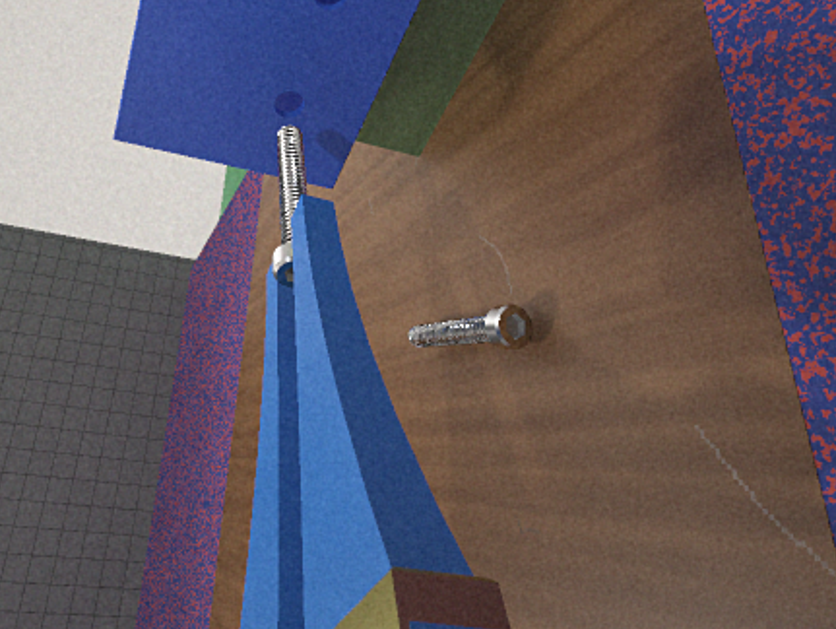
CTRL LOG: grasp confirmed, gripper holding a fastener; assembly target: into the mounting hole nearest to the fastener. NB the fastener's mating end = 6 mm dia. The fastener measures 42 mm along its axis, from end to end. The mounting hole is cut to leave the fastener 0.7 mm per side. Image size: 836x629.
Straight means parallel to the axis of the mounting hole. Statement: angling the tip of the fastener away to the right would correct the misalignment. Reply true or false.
false
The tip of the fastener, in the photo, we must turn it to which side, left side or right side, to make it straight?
left
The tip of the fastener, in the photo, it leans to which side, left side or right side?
right
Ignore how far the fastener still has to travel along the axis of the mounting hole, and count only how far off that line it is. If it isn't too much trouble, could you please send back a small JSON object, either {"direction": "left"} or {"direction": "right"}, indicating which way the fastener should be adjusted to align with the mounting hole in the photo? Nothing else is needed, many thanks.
{"direction": "right"}
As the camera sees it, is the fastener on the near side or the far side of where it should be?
the far side
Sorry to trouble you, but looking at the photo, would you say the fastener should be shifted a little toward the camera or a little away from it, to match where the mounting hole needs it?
toward
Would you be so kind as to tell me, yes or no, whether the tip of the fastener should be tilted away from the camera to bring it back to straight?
Yes
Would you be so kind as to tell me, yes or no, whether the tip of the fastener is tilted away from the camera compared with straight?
No
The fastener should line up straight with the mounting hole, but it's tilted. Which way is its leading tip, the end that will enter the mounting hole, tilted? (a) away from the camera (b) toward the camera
b
